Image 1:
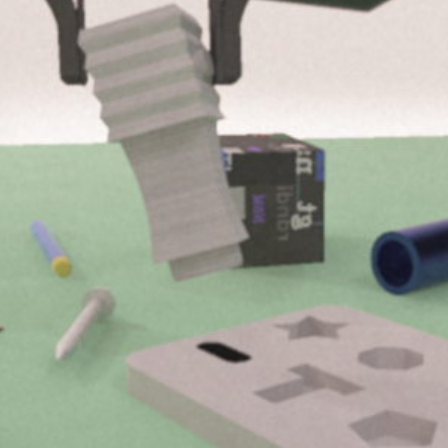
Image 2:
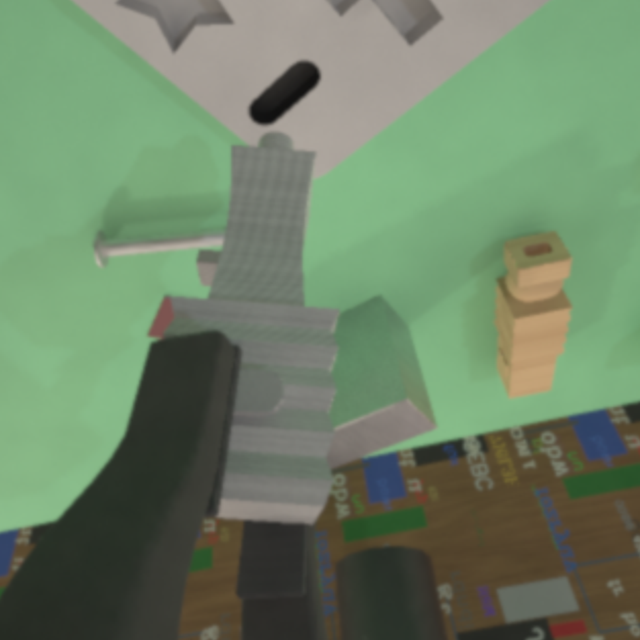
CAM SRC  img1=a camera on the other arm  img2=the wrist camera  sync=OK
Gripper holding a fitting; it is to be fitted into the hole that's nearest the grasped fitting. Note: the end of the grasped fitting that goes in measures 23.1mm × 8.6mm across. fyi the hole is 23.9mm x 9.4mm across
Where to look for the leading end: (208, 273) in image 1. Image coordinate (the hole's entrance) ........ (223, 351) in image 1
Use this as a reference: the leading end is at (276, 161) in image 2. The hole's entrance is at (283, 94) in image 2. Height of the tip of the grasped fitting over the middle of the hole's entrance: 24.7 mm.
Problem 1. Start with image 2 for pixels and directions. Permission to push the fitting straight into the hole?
No. Swing the fitting's rear end 10 degrees right and 15 degrees closer to the camera, pivoting on its leading end. Roll it 45 degrees clockwise, as seen from its rear end. Move the fitting 4 mm right and 4 mm closer to the camera. Then guide it straight in.

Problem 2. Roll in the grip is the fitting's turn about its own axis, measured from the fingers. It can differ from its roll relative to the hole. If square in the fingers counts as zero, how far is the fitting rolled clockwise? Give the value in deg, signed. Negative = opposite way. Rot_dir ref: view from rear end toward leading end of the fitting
21

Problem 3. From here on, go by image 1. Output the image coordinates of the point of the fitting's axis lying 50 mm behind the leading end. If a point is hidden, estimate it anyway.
(165, 117)

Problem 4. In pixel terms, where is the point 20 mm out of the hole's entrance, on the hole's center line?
(222, 291)

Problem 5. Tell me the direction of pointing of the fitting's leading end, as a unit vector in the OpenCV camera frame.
[0.26, 0.96, 0.09]

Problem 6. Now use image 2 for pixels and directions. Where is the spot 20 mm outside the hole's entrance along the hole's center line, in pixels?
(289, 134)

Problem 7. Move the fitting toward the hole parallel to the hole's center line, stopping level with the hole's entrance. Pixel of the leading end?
(270, 110)

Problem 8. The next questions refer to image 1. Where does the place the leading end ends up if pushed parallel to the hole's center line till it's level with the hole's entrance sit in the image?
(210, 347)

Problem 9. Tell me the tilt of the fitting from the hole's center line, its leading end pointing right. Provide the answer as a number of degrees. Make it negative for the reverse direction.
14

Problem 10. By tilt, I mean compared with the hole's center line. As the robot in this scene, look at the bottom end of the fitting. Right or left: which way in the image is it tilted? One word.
right

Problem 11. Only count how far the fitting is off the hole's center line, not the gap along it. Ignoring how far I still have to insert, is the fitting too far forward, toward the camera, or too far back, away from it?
It's too far back.
